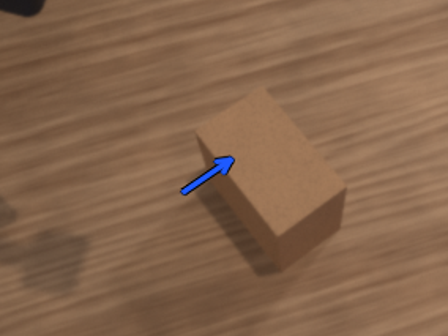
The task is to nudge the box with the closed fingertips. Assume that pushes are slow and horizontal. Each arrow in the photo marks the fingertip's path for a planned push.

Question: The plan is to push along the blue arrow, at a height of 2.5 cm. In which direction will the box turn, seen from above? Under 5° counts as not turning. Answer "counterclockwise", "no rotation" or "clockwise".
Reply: clockwise
